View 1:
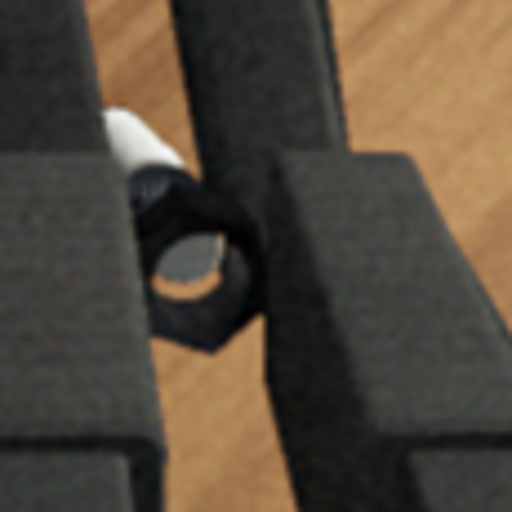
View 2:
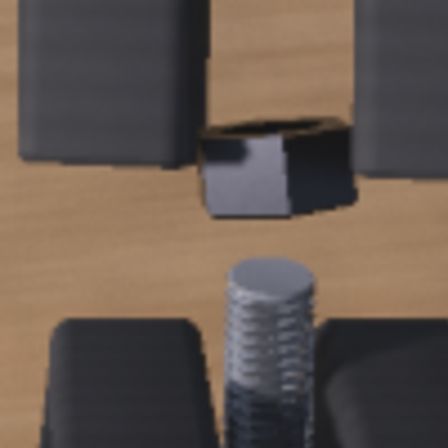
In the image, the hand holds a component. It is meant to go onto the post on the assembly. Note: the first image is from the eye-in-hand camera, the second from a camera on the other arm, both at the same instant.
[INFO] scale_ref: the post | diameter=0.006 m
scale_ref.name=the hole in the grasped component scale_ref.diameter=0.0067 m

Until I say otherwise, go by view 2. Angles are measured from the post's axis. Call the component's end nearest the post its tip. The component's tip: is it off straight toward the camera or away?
Toward, by 16°.
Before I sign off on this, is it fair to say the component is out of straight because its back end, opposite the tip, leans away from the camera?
Yes
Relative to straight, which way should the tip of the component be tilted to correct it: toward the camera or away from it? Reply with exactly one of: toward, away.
away
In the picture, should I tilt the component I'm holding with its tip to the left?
Yes
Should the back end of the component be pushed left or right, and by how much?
Right, 7°
